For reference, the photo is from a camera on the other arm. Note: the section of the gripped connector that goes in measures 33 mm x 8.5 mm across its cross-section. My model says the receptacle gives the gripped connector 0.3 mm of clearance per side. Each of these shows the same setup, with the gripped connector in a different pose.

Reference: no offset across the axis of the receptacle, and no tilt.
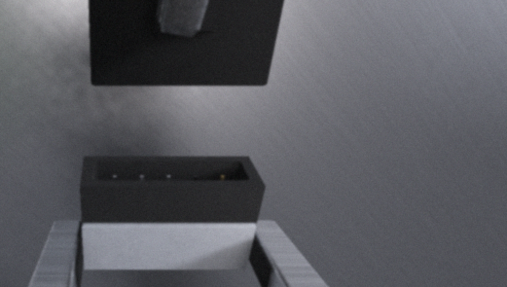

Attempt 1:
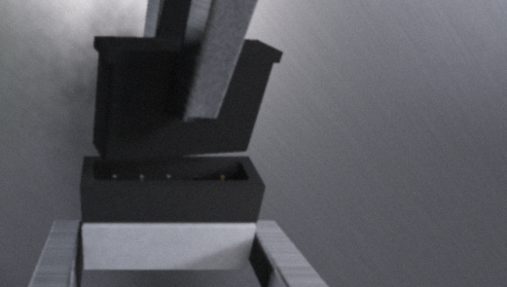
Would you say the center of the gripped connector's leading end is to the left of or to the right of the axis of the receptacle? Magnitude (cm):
0.0 cm

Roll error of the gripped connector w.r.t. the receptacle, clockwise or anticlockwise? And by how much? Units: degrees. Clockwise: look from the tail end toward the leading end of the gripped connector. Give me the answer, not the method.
18° anticlockwise

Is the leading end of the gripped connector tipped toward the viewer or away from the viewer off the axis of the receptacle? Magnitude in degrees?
0°
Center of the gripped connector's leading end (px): (171, 147)
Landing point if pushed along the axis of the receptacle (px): (169, 170)
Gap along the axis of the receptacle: 0.5 cm
